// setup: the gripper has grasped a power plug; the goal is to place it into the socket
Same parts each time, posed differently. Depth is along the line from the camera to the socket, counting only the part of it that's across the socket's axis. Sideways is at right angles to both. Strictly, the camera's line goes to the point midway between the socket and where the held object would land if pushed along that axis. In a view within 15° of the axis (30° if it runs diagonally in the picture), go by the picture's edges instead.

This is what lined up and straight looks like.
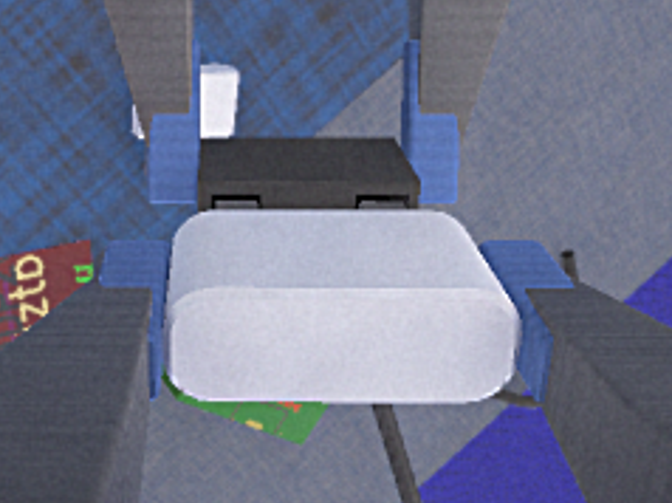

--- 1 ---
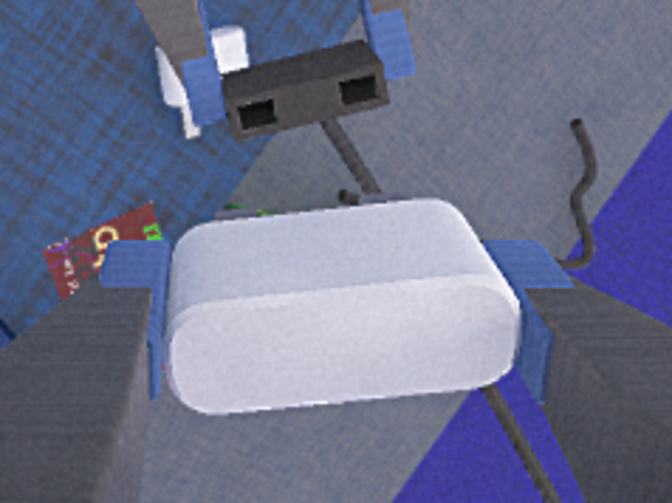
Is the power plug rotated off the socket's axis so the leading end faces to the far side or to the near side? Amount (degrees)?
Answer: far side, 2°
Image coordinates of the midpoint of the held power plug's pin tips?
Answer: [308, 212]
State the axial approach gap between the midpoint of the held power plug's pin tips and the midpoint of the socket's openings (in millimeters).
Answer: 59 mm

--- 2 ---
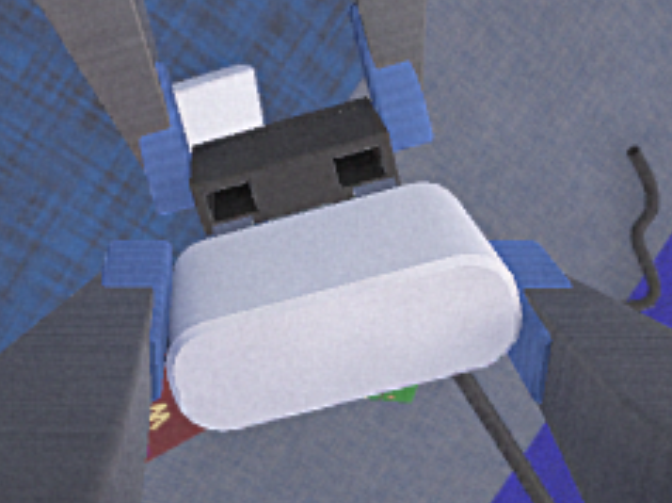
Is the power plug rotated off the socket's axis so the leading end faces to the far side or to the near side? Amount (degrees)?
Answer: 0°
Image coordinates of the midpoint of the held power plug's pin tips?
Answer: [304, 212]
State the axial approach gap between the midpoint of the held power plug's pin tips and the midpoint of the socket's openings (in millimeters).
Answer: 13 mm

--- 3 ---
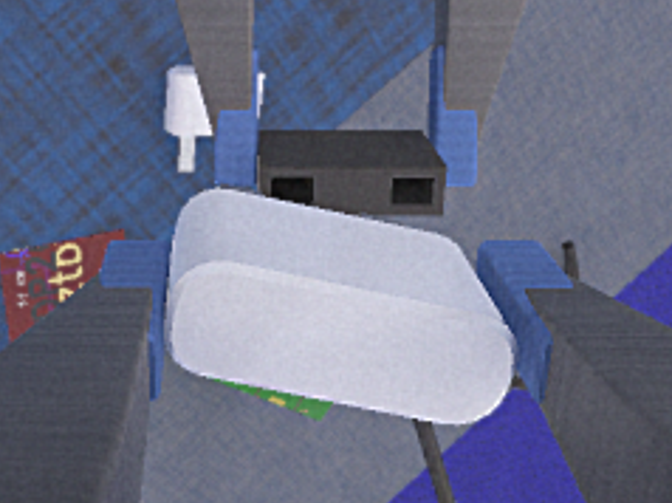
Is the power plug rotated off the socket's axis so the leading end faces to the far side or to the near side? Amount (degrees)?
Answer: 0°
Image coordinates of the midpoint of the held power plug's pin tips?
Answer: [307, 212]
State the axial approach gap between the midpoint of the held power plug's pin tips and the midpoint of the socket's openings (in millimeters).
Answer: 28 mm

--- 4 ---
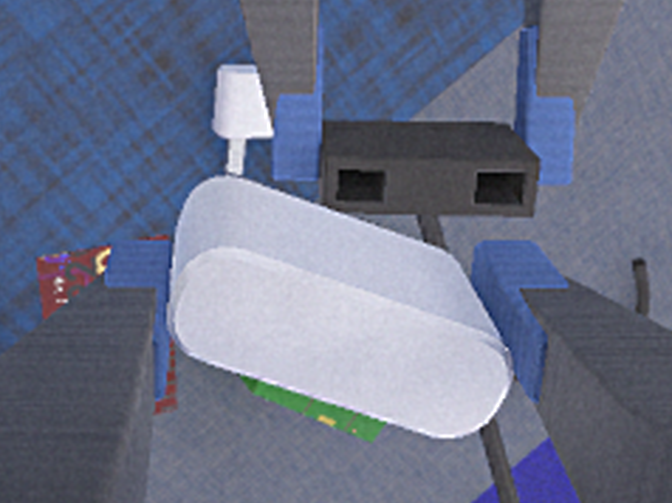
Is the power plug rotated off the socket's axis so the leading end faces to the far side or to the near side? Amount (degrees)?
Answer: near side, 2°
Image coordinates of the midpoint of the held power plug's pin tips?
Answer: [308, 212]
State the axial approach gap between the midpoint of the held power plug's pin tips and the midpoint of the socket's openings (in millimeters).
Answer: 9 mm

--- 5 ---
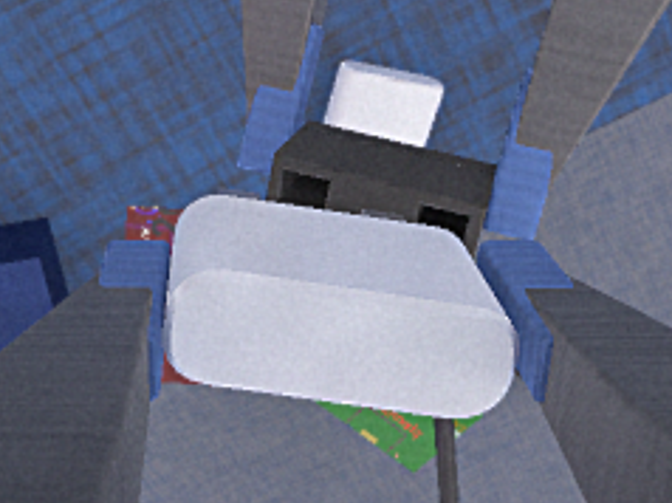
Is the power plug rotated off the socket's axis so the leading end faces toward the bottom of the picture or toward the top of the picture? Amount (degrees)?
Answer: up, 1°
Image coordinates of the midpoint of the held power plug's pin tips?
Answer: [308, 212]
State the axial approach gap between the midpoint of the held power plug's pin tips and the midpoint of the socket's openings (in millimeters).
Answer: 7 mm

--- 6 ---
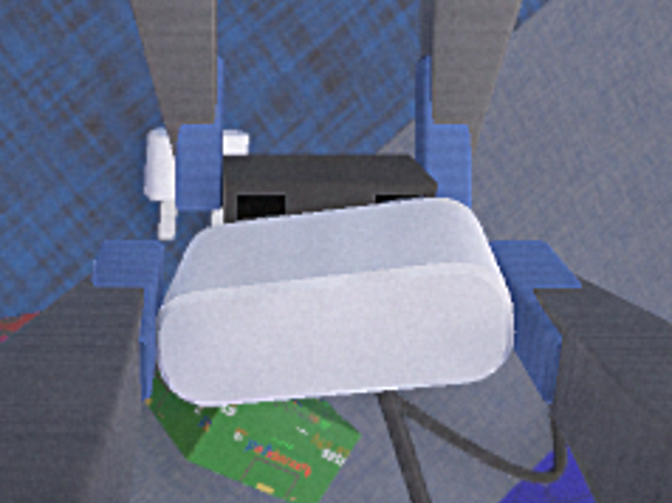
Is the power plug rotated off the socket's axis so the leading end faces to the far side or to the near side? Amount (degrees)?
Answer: 0°
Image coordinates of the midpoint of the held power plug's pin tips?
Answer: [332, 219]
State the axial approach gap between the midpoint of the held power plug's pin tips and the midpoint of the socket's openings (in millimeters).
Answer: 6 mm

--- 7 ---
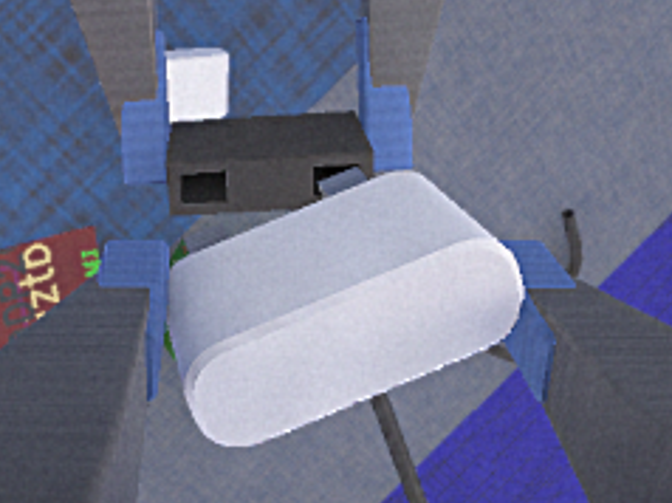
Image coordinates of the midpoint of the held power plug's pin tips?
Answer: [273, 212]
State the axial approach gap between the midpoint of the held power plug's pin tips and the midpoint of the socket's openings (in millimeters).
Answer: 12 mm
